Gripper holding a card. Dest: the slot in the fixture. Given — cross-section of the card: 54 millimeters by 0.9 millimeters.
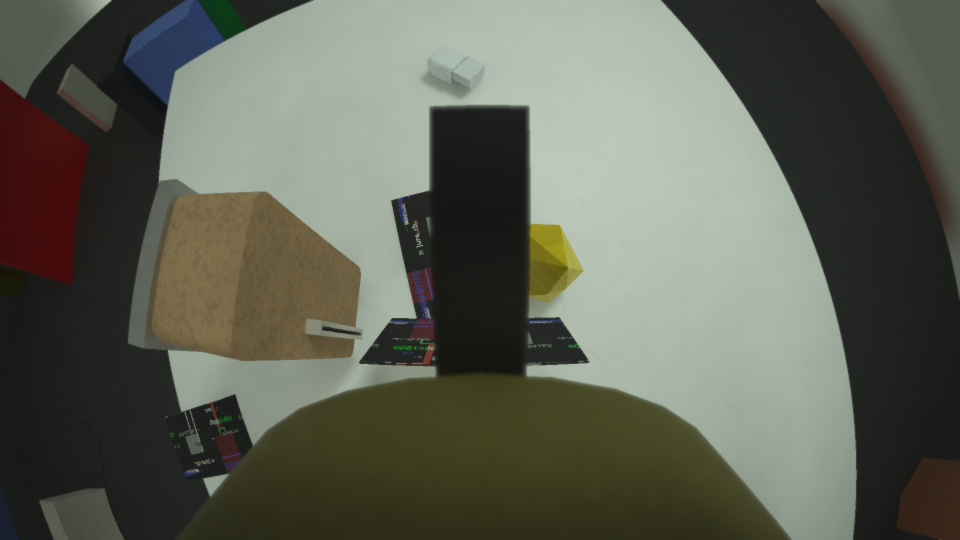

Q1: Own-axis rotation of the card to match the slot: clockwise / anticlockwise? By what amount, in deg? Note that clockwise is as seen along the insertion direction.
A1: 23° clockwise

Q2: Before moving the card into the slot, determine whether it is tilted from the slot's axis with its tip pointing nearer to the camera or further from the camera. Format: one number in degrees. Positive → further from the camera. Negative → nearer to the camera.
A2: 2

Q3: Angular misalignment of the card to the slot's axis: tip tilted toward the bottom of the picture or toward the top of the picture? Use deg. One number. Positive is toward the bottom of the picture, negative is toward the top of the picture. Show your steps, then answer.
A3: Tip at [377, 337]
50 mm back along its center line: [490, 338]
If it were straight, that would be at [490, 345]
The difference has a component of 7.2 px toward the top of the picture
At about 2.3 px/mm, that's 7.2 / 2.3 = 3.1 mm
Its tail end leans asin(3.1 / 50) = 4° that way, so its tip points toward the bottom of the picture
So: 4

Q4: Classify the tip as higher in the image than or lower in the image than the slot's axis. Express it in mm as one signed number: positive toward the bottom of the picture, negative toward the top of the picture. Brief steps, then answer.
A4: Tip at [377, 337], slot at [345, 331]
Gap along the axis ≈ 17.9 mm
Pushed straight in, it lands at [340, 333]
Its miss has a component of 2.2 px toward the bottom of the picture
Scale that way ≈ 2.15 px/mm
Offset = 2.2 / 2.15 = 1.0 mm
So: 1.0

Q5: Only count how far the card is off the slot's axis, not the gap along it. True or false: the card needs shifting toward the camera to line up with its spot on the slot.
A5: False
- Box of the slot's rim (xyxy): [322, 326, 361, 335]
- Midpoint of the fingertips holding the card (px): [480, 333]
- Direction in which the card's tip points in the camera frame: [-1.00, 0.01, 0.00]
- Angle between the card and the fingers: 90°
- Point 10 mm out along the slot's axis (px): [364, 333]
